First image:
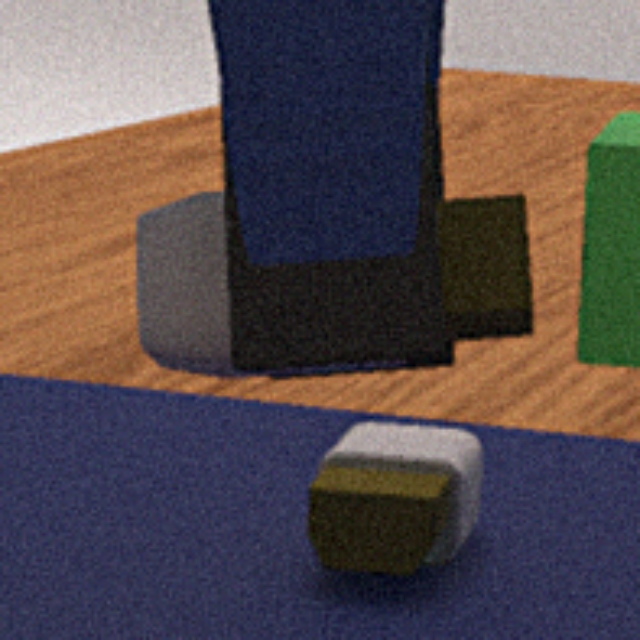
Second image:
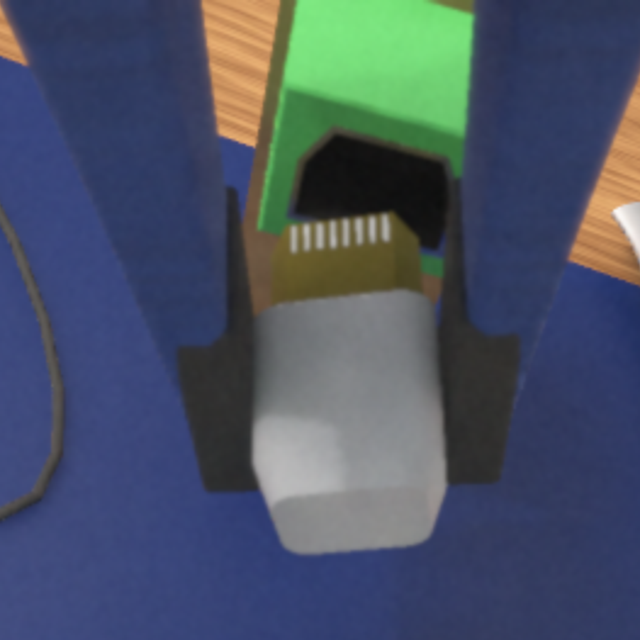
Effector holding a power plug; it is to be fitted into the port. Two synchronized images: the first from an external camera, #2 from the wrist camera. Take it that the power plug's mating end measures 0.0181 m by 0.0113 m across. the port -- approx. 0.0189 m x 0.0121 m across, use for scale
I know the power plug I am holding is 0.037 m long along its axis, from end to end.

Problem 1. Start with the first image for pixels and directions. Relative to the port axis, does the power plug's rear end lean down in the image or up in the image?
down

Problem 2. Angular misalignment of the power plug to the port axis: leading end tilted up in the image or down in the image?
up

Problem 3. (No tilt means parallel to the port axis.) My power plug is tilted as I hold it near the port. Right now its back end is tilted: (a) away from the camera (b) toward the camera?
b

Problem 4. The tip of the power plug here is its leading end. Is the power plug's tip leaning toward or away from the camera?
It's leaning away from the camera.

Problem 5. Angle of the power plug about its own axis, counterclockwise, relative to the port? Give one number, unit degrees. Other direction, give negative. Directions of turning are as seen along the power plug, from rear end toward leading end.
+19

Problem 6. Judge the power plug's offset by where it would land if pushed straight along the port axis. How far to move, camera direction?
3.2 mm toward the camera.

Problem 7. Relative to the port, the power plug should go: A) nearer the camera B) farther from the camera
A
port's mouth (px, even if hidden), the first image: [597, 230]
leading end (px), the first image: [530, 264]
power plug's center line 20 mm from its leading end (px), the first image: [324, 279]
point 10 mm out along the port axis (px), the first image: [493, 223]
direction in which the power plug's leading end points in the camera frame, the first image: [1.00, -0.07, 0.04]
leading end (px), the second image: [345, 252]
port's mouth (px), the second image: [377, 191]
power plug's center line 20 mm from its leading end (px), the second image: [349, 395]
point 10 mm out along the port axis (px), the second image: [370, 250]
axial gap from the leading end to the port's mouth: 6.6 mm
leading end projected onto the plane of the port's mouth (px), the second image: [350, 214]
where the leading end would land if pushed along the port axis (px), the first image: [597, 268]
